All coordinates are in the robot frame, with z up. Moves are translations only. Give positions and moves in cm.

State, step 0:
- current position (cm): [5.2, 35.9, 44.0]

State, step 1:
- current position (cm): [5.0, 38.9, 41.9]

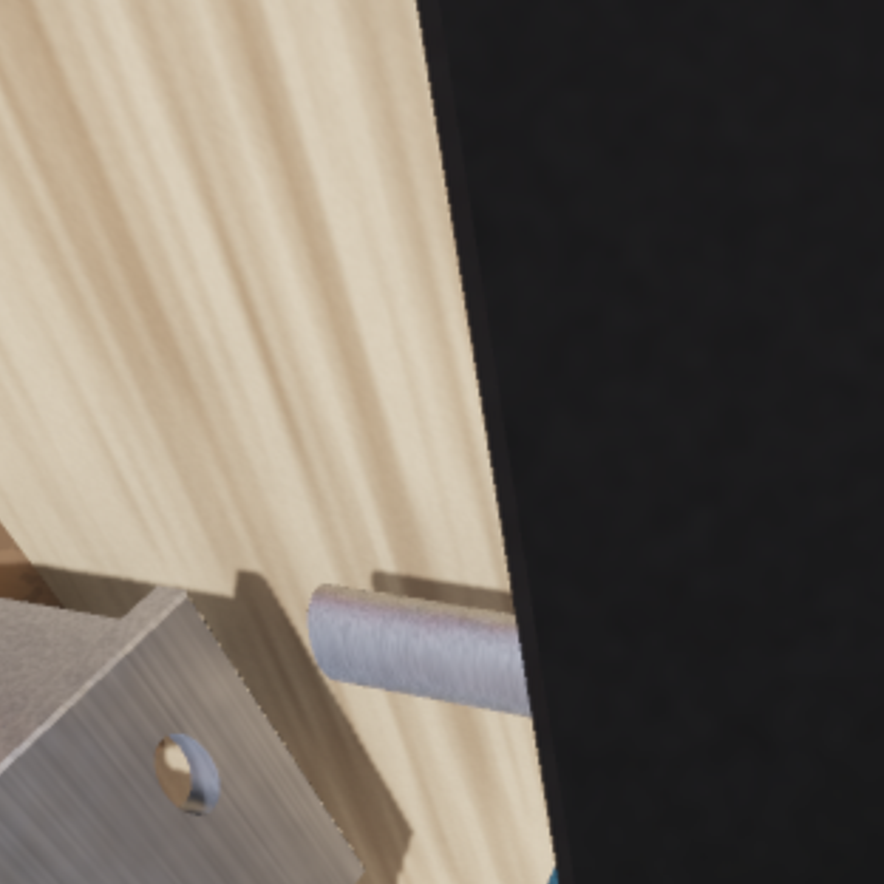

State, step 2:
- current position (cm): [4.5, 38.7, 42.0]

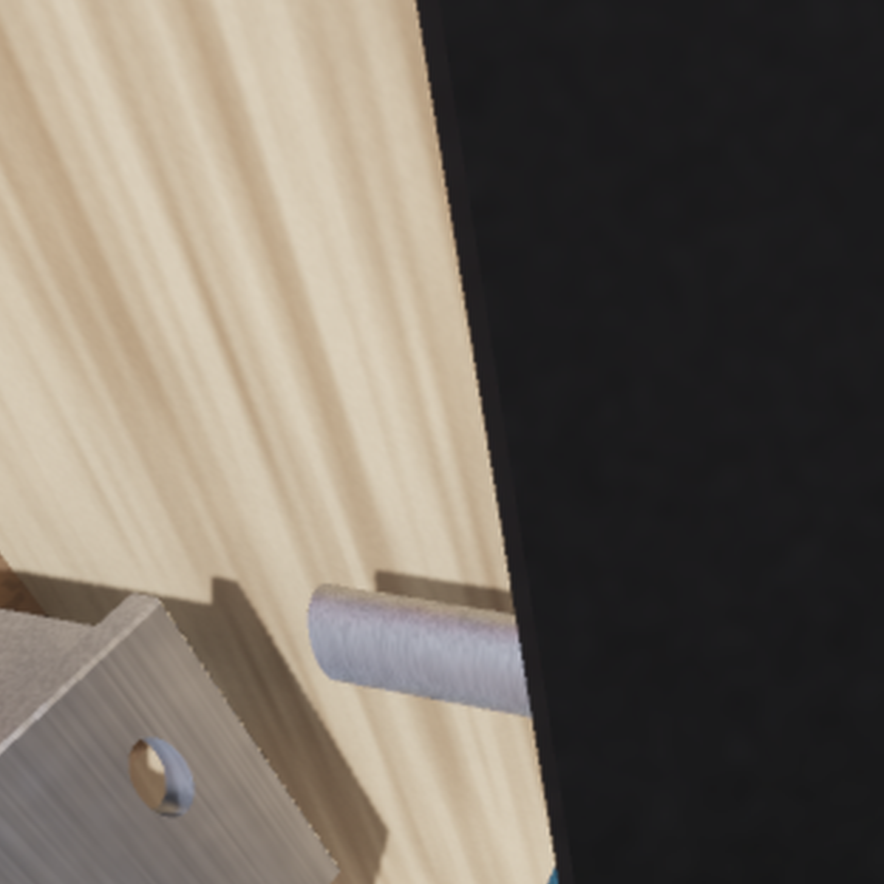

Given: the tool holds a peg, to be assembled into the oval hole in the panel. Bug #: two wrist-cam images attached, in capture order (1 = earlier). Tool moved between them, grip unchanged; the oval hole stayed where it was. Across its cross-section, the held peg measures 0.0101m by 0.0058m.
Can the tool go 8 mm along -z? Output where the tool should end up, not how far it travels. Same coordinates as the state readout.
[4.5, 38.7, 41.2]

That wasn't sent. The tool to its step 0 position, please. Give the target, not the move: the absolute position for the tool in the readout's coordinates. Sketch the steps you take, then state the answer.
Now at [4.5, 38.7, 42.0]
Move by [0.7, -2.8, 2.0]
x: 4.5 + 0.7 = 5.2
y: 38.7 - 2.8 = 35.9
z: 42.0 + 2.0 = 44.0
Answer: [5.2, 35.9, 44.0]
